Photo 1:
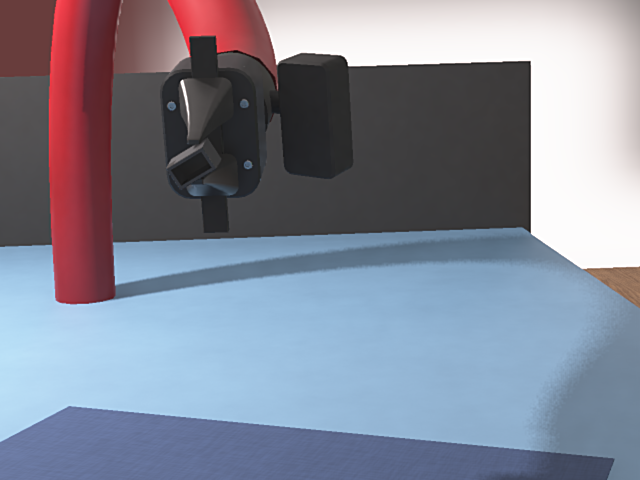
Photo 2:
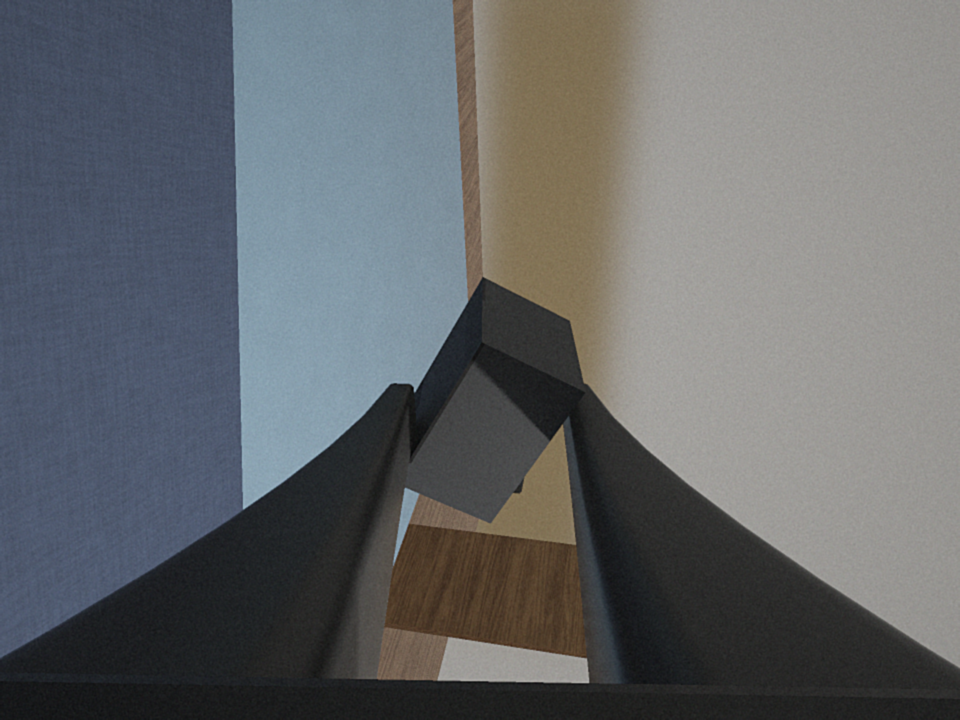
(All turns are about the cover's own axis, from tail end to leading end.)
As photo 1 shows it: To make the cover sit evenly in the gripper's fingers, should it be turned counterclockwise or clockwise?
clockwise
